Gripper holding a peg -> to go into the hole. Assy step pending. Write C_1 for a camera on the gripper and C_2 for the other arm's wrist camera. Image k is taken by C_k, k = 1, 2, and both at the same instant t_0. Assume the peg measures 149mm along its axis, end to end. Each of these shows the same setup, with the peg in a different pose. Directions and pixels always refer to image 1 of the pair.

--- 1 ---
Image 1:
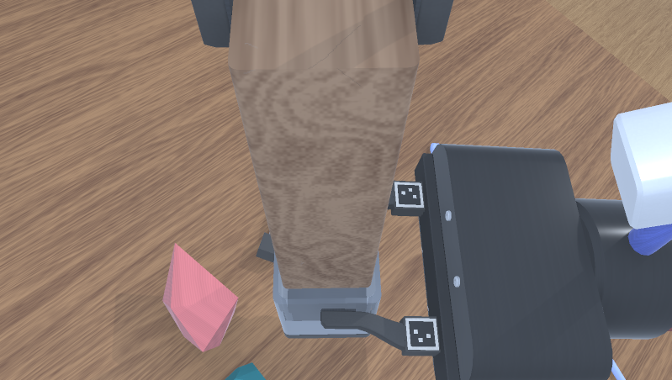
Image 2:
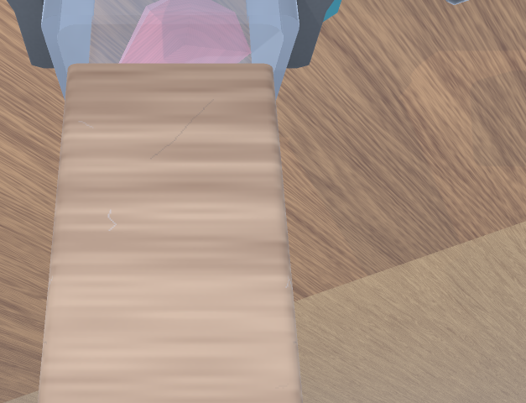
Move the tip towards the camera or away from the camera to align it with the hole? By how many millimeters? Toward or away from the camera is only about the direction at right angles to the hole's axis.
0 mm

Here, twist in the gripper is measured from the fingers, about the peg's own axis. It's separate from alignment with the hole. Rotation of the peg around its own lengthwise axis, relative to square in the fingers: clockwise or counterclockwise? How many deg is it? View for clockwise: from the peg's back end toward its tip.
0°

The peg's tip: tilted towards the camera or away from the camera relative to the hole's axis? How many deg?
0°

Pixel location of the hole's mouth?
[326, 252]

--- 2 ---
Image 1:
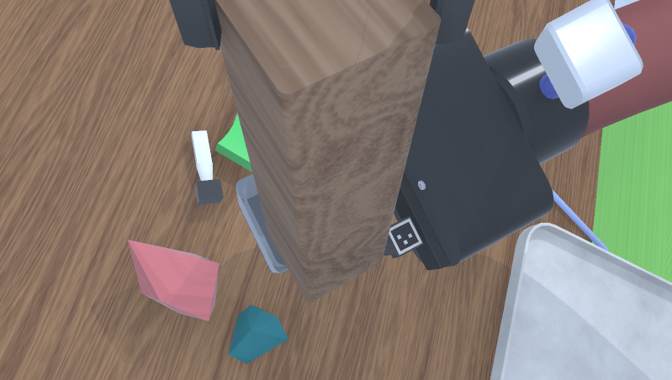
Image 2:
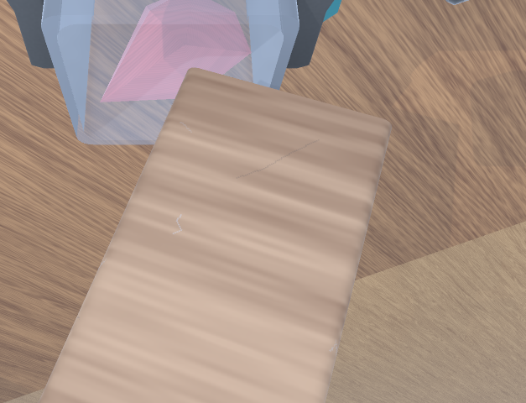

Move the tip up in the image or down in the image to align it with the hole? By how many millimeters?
up, 21 mm

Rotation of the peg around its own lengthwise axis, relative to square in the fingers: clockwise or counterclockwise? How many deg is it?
counterclockwise, 30°

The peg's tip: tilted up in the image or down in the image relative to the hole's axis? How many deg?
down, 19°

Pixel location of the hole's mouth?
[301, 206]

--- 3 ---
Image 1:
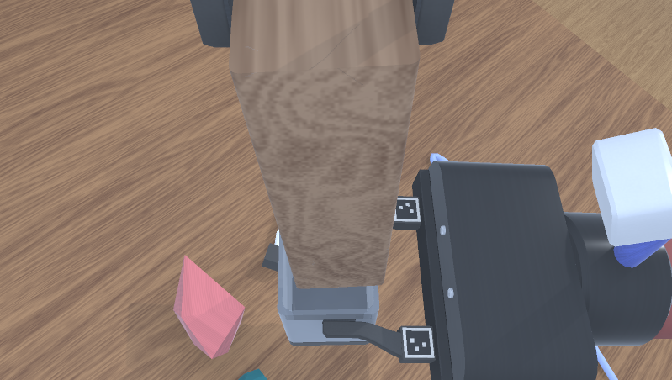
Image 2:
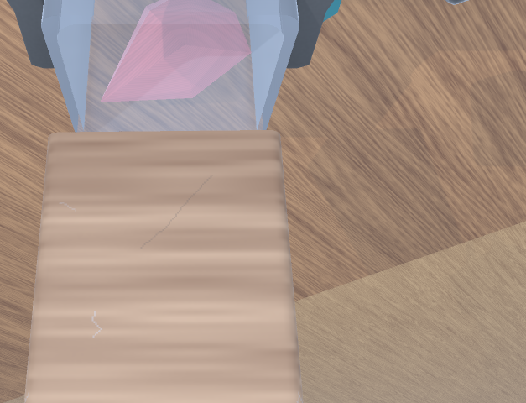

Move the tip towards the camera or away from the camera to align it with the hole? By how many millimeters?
towards, 1 mm

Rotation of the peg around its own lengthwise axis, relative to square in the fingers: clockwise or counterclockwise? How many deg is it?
counterclockwise, 1°

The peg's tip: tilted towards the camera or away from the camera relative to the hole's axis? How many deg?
0°

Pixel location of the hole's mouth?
[327, 265]

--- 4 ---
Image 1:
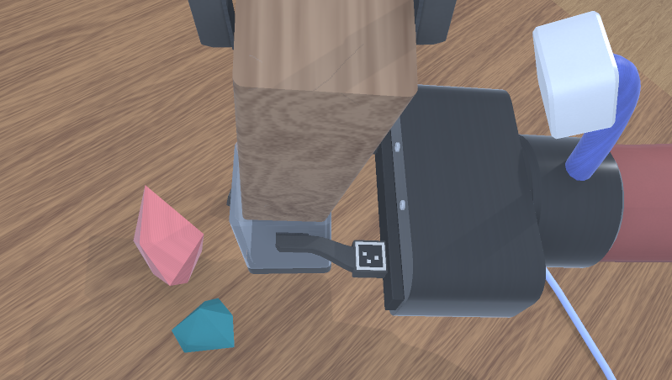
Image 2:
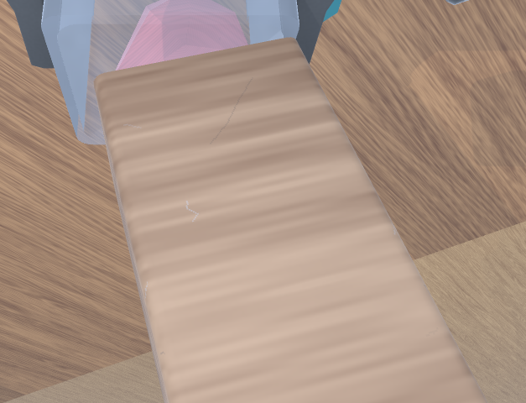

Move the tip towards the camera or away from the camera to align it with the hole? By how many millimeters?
away, 6 mm

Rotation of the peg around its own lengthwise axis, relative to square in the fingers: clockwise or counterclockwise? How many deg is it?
clockwise, 1°

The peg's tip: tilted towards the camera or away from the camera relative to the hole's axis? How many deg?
away, 15°

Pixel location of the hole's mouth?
[281, 180]
